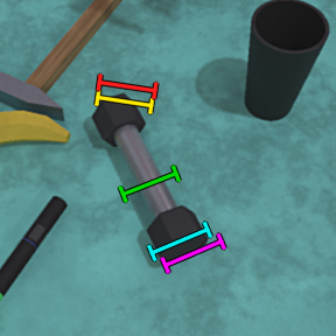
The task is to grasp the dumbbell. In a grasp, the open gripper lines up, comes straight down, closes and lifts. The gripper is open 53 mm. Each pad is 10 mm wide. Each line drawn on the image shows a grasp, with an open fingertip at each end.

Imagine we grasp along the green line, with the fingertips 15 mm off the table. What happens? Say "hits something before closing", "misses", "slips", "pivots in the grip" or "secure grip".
secure grip
